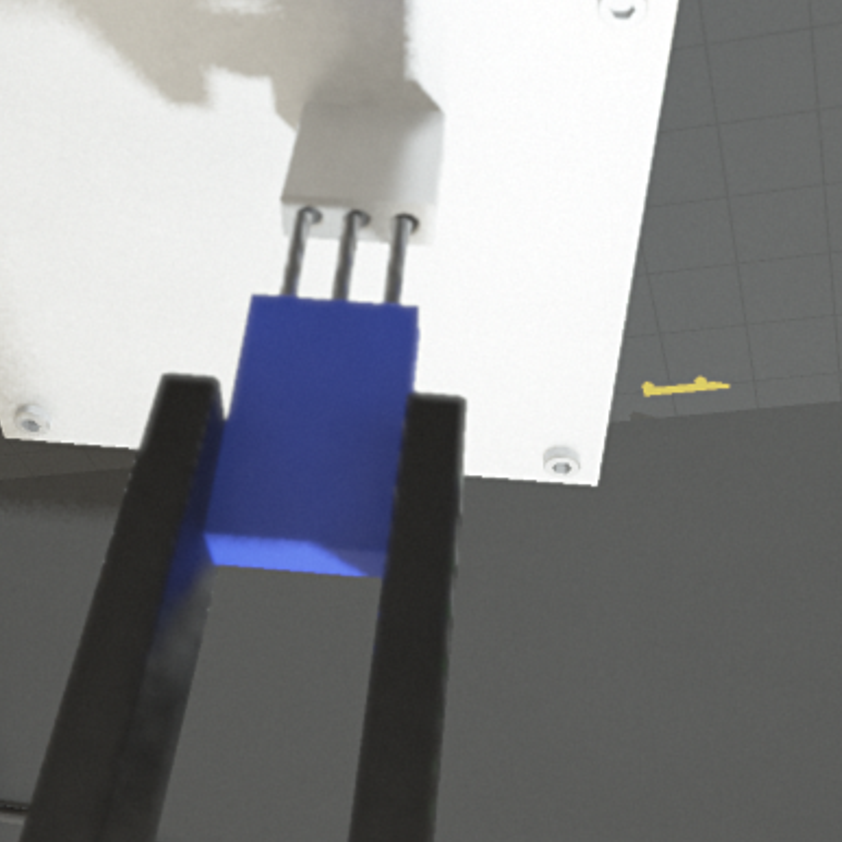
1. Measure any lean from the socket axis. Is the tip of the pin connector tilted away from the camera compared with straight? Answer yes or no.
no
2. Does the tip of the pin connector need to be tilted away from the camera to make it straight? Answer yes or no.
yes
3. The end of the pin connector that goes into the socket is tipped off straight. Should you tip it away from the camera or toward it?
away
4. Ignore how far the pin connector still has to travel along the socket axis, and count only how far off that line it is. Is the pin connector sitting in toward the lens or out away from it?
in
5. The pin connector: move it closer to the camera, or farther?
Farther
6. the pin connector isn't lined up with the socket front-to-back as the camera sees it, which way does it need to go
back, away from the camera
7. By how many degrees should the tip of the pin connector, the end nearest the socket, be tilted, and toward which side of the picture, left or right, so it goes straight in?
2° to the right
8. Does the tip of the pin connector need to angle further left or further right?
Further right
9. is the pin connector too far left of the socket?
yes
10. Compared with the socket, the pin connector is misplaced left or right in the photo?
Left
